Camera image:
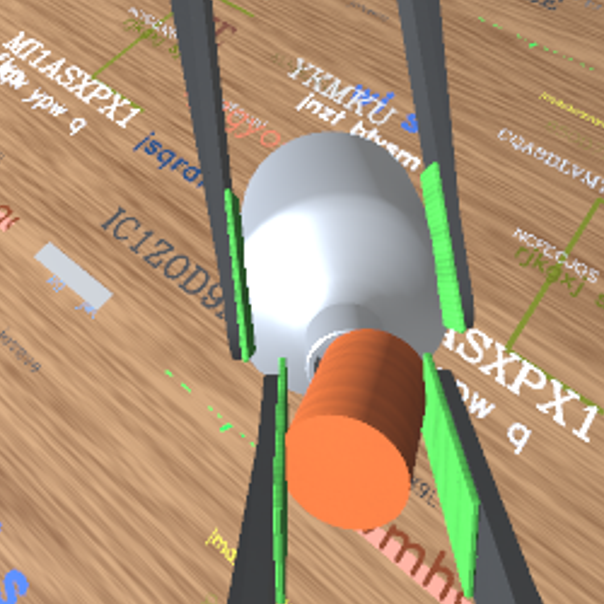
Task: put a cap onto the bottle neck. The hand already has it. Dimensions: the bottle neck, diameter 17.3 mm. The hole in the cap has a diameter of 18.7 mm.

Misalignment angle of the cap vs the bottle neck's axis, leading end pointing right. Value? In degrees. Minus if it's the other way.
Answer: +16.7
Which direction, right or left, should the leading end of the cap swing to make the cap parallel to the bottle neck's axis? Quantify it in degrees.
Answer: left, 16.7°
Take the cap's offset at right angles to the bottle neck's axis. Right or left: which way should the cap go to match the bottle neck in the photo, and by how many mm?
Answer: Left, 5 mm
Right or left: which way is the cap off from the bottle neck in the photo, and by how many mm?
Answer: Right, 5 mm
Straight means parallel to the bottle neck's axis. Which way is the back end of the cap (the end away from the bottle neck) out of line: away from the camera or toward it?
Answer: Toward it
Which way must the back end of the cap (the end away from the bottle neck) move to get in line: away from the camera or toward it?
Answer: Away from the camera
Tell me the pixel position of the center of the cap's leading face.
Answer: [374, 377]
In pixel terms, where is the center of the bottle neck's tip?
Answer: [348, 368]
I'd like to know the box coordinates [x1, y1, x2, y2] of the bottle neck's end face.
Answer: [306, 331, 391, 404]
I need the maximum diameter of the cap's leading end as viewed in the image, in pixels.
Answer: 112 px
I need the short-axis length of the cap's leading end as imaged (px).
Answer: 92 px
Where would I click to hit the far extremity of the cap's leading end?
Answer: [380, 424]
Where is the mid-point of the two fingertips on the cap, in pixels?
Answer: [355, 393]
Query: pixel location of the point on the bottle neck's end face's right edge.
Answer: [391, 362]
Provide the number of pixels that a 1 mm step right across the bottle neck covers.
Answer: 5.0
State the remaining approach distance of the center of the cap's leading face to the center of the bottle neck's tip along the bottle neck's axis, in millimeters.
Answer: 3 mm
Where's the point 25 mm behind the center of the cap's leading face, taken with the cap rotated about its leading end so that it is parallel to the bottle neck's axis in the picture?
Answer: [391, 471]
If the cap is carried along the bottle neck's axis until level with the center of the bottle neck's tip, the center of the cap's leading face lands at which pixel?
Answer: [372, 367]
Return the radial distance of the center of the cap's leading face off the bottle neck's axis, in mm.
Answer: 5 mm
